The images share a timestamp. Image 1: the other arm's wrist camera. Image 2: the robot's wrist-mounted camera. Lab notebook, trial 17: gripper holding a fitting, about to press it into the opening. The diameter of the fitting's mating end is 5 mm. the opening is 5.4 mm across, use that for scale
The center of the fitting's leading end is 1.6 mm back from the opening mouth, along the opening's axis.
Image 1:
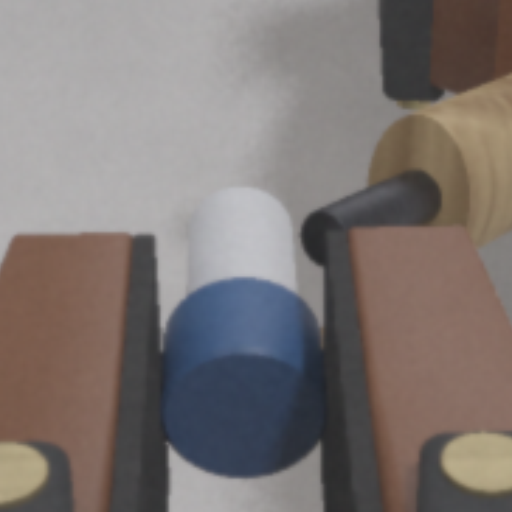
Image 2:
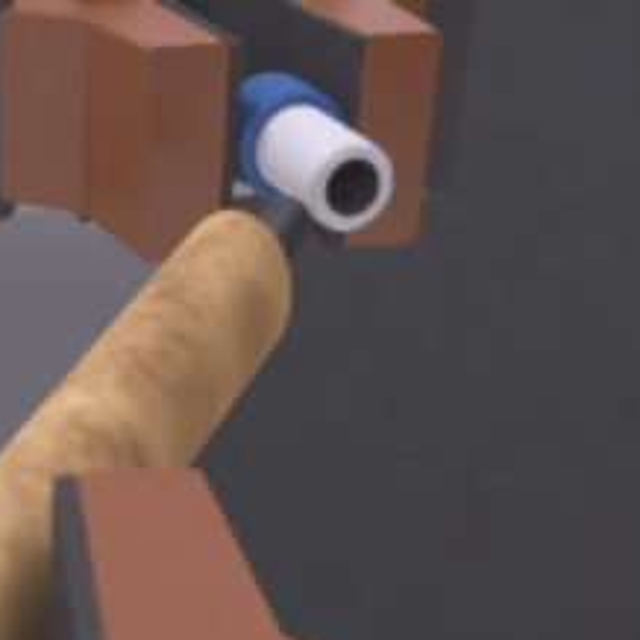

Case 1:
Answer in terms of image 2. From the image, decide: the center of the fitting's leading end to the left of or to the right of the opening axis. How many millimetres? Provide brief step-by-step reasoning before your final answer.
Tip at [287, 220], opening at [352, 187]
Gap along the axis ≈ 1.6 mm
Pushed straight in, it lands at [281, 215]
Its miss has a component of 68.3 px to the left
Scale that way ≈ 10.28 px/mm
Offset = 68.3 / 10.28 = 6.6 mm
Answer: 6.6 mm left

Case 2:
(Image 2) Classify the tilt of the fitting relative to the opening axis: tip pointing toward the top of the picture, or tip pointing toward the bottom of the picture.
up

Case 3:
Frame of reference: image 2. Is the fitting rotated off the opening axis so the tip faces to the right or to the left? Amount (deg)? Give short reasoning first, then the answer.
Tip at [287, 220]
50 mm back along its center line: [54, 518]
If it were straight, that would be at [549, 433]
The difference has a component of 425.2 px to the left
At about 13.88 px/mm, that's 425.2 / 13.88 = 30.6 mm
Its rear end leans asin(30.6 / 50) = 38° that way, so its tip points to the right
Answer: 38 deg right
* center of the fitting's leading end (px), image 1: [324, 240]
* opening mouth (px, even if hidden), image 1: [240, 229]
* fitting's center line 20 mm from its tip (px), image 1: [451, 180]
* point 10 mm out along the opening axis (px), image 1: [238, 168]
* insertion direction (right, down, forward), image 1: [0.03, 0.60, -0.80]
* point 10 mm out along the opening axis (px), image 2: [396, 218]
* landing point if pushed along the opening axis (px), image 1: [325, 250]

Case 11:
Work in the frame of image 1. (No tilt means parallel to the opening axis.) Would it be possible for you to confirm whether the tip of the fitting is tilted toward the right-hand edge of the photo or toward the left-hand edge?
It is tilted toward the left-hand edge.
